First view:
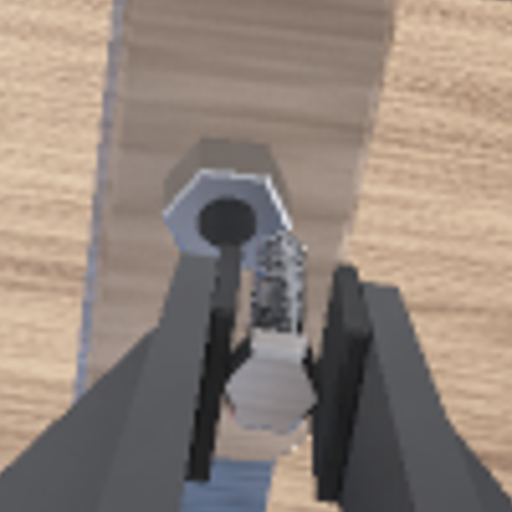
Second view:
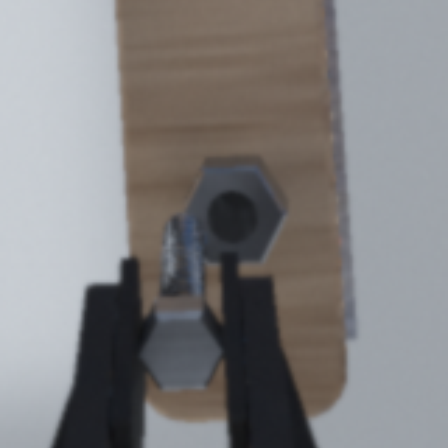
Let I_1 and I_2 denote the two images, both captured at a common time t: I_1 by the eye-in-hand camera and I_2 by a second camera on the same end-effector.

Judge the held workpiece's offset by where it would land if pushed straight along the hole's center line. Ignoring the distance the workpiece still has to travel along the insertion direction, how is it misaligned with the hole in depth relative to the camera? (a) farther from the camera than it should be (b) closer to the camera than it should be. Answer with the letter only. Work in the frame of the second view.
a
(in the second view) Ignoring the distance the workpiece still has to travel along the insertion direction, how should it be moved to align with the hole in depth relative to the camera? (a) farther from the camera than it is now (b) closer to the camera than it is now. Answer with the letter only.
b
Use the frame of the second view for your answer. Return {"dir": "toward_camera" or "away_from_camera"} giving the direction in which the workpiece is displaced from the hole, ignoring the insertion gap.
{"dir": "away_from_camera"}
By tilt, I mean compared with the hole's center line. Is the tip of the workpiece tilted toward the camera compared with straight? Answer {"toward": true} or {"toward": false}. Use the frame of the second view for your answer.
{"toward": true}
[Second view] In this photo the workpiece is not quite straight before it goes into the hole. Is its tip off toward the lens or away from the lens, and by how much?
Toward the lens, 7°
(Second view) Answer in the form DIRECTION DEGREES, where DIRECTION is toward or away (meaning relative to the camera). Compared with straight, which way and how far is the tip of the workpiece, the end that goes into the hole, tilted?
toward 7
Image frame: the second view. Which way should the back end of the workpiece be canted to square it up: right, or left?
It should be canted left.
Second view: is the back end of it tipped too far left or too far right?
right
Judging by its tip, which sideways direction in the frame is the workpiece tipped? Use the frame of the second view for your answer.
Left
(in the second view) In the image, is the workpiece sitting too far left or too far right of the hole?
Left
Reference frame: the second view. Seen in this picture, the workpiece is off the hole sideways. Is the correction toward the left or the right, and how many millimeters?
Toward the right, 5 mm
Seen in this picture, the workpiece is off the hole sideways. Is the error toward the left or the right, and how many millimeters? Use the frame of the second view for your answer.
Toward the left, 5 mm
